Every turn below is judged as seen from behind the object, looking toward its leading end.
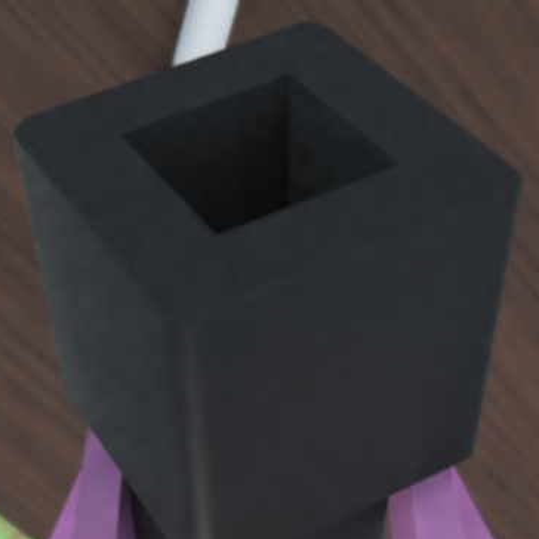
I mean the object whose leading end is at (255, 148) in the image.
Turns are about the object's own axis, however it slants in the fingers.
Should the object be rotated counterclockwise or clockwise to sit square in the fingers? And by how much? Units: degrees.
Counterclockwise, 29°
